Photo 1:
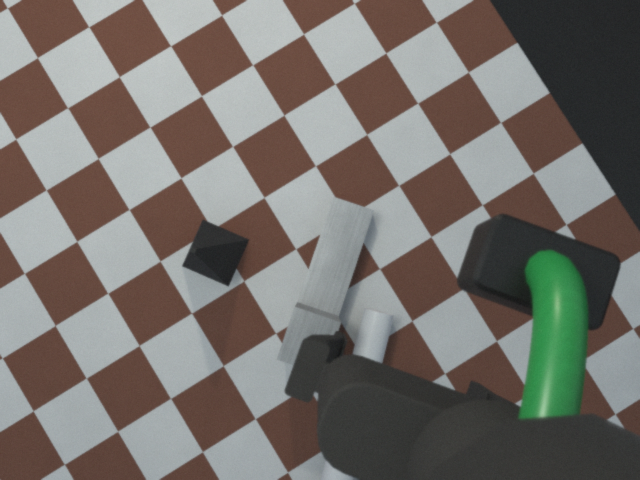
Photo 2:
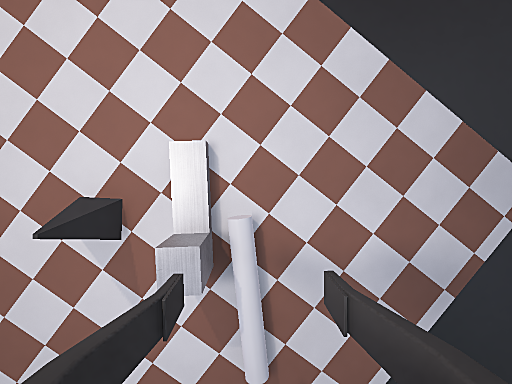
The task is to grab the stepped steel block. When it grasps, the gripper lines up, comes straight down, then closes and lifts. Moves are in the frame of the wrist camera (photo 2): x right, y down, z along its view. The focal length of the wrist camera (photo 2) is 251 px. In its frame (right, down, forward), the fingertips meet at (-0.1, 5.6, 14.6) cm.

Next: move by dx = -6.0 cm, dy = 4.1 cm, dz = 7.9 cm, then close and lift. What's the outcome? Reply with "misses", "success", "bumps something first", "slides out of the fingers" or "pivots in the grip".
misses

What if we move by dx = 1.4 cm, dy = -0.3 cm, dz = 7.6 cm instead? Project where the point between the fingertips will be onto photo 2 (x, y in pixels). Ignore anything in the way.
(271, 252)

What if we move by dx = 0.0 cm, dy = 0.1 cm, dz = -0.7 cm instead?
(254, 295)

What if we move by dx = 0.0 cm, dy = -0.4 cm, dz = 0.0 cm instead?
(254, 282)

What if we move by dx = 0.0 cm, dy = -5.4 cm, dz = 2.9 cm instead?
(254, 195)
